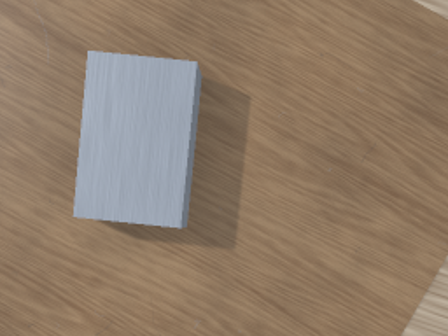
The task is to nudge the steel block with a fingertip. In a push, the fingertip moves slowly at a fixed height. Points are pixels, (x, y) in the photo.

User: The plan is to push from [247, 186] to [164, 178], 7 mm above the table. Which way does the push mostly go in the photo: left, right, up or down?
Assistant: left

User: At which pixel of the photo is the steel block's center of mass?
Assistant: [140, 143]

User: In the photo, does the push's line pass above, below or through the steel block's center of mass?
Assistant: Below it

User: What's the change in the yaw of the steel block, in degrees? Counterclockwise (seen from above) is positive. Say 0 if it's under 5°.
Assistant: -23
